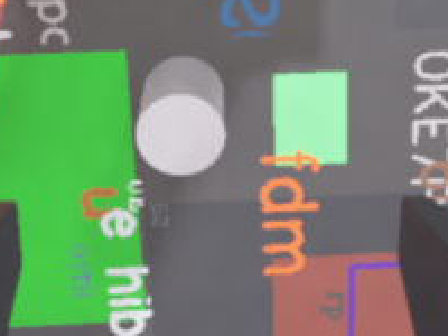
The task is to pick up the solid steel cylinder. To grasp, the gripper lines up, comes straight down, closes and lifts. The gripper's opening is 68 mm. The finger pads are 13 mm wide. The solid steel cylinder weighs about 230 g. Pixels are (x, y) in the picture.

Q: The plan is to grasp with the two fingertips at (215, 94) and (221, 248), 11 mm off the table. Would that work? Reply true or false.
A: false
